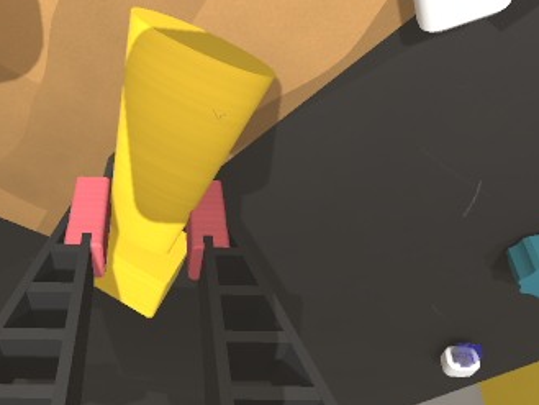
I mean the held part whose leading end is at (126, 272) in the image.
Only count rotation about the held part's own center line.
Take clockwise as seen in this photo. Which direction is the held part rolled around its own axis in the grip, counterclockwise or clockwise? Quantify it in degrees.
clockwise, 26.8°
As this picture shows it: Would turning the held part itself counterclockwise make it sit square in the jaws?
yes
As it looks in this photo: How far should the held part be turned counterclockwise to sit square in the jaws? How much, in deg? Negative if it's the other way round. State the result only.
26.8
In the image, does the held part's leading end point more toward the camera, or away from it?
away
